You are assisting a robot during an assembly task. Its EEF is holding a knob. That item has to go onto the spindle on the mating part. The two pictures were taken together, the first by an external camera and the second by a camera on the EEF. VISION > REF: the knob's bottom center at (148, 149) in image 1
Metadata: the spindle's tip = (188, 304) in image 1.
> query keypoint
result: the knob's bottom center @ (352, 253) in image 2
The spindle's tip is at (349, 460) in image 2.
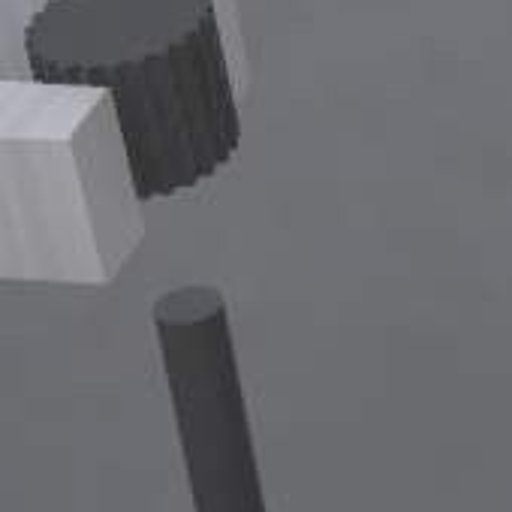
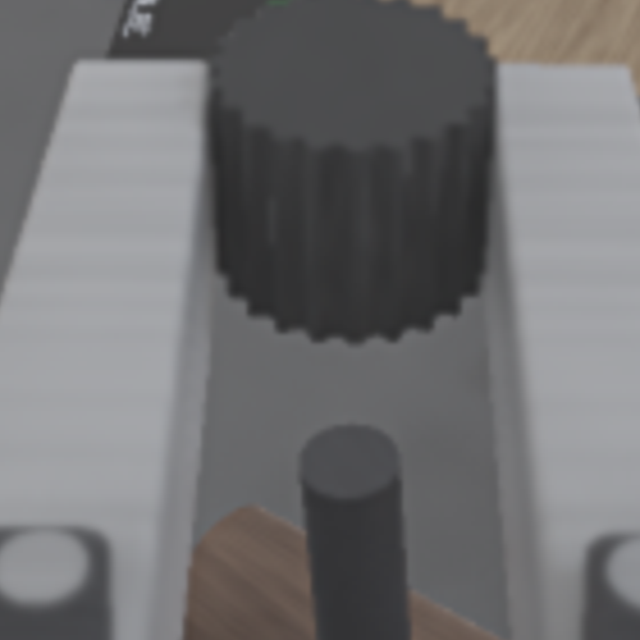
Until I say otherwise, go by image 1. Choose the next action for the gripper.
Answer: Swing the knob's top 3.6 degrees away from the viewer, pivoting on its bottom. Shift the knob 0.8 mm to the right and 1.2 mm away from the viewer. Then slide it straight on.
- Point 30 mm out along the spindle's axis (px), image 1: (138, 65)
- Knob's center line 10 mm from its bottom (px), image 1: (129, 69)
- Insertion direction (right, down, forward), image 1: [0.15, 0.87, 0.47]
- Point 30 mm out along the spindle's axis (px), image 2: (323, 149)
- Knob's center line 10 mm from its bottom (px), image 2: (352, 140)
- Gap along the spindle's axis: 20.6 mm
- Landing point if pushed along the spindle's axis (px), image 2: (367, 459)
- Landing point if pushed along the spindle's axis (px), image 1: (182, 311)
